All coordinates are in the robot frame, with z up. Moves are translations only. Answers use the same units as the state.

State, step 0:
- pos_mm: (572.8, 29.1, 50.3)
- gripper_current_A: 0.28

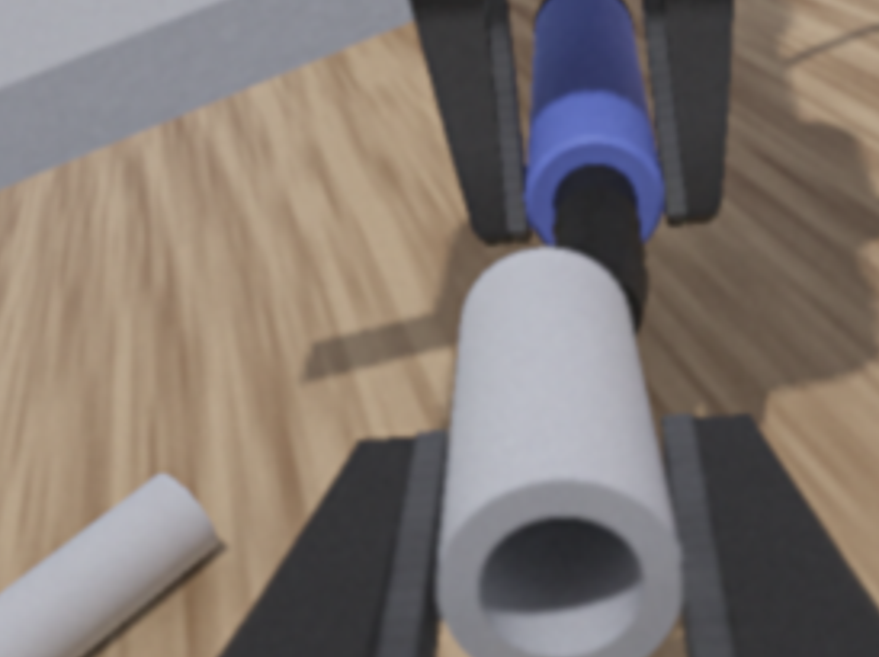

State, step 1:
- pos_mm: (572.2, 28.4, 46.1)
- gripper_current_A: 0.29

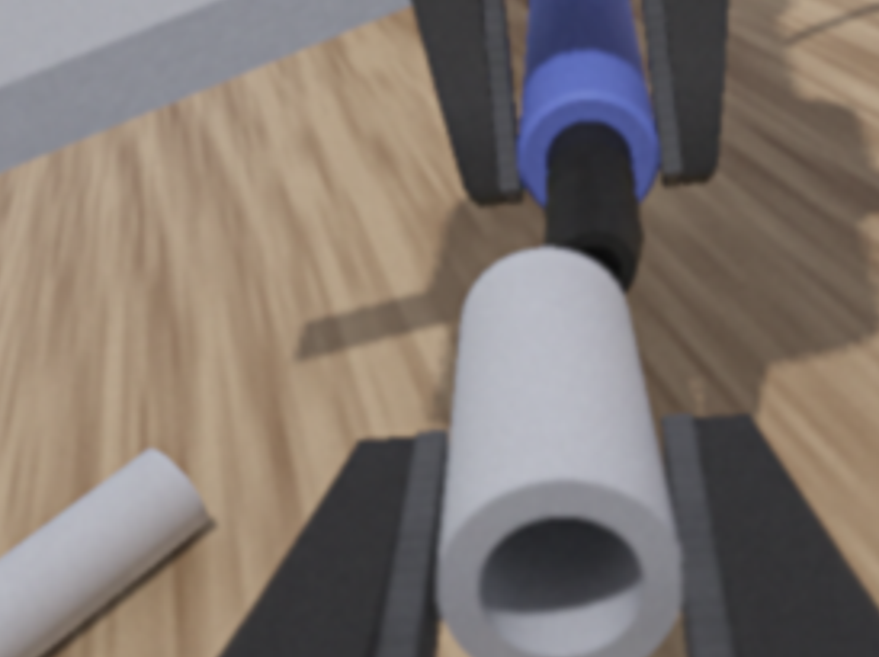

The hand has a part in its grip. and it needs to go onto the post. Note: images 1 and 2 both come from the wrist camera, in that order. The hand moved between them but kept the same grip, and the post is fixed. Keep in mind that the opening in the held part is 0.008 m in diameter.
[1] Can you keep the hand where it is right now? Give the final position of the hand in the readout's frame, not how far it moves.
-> (572.2, 28.4, 46.1)

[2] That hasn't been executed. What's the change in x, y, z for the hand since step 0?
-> (-0.6, -0.7, -4.2)

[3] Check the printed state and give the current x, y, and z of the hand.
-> (572.2, 28.4, 46.1)
